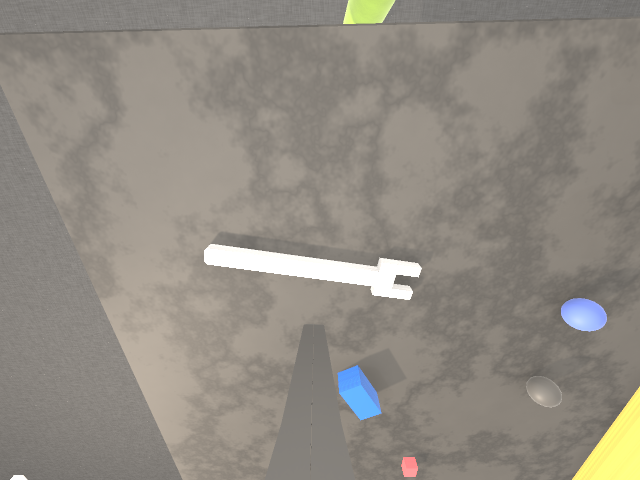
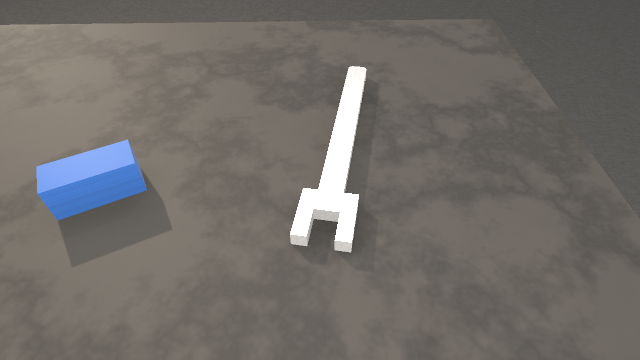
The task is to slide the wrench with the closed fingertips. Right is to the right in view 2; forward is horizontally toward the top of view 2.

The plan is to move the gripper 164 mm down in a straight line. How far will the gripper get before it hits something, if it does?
About 157 mm
